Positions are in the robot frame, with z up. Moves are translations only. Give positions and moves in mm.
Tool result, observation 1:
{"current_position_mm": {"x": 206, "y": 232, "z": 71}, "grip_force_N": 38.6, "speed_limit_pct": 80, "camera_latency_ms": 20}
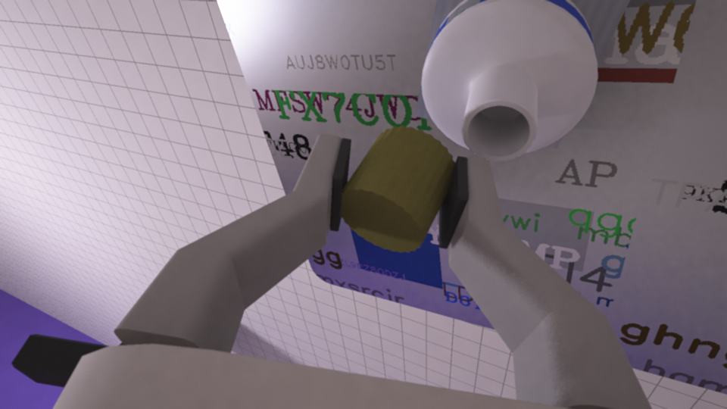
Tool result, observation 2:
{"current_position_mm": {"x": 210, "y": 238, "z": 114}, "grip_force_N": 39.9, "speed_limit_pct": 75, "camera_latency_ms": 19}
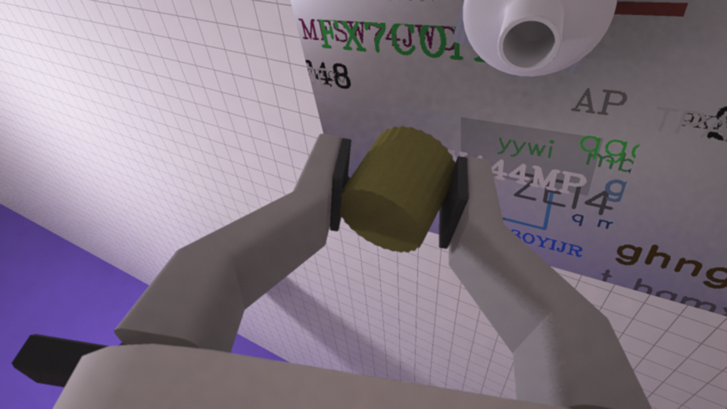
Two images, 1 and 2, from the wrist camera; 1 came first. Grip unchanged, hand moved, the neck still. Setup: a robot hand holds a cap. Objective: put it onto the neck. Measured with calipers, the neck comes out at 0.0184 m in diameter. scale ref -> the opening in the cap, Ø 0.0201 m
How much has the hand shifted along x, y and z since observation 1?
{"x": 4, "y": 6, "z": 43}
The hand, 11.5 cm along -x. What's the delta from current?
{"x": -115, "y": 0, "z": 0}
